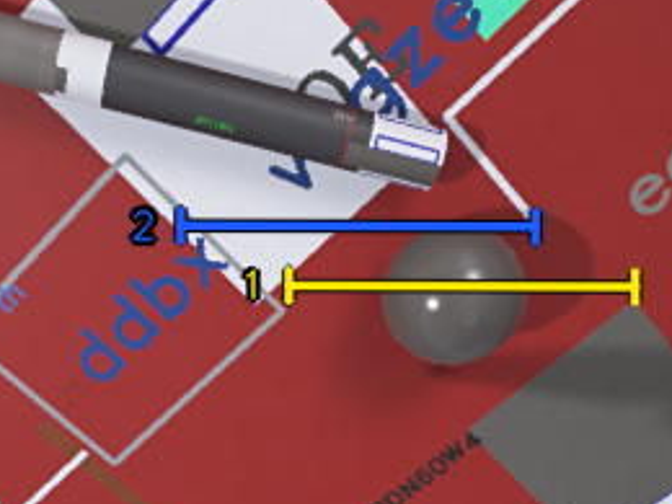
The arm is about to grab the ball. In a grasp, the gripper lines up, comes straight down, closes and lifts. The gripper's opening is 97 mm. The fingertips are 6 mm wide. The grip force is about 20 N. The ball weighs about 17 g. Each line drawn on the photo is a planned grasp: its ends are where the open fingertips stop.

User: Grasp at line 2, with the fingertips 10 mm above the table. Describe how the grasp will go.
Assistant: A finger catches its edge, and pushes it aside.
